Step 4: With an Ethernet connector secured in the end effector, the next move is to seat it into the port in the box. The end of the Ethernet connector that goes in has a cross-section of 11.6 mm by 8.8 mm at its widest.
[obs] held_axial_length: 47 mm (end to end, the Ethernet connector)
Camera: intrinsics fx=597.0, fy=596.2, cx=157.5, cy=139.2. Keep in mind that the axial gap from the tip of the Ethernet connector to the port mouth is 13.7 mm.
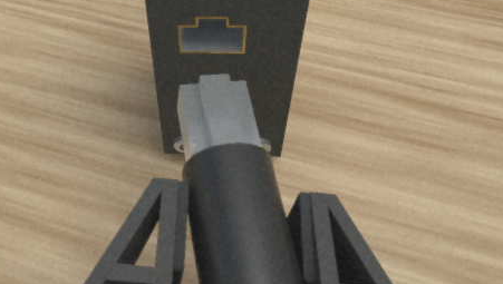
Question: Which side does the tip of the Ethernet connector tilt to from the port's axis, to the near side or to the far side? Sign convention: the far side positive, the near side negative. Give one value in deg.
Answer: -0.6

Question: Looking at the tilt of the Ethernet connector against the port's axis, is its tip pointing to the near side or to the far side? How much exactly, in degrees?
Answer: 0.6° to the near side

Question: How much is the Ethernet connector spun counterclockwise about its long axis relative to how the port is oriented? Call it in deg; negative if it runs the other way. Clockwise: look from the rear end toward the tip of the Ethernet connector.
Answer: -6.6

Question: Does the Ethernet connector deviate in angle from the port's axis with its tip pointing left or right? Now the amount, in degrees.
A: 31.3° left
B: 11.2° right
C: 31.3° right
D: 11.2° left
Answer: D

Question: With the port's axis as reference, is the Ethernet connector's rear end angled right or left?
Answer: Right

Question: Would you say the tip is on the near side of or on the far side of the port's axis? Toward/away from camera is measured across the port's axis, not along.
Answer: Near side

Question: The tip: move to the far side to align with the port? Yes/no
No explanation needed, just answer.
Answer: Yes

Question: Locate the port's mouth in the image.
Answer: [212, 39]

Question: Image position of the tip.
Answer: [210, 93]

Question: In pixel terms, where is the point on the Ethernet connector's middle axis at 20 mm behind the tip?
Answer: [230, 192]

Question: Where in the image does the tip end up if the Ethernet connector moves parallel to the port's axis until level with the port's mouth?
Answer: [212, 36]
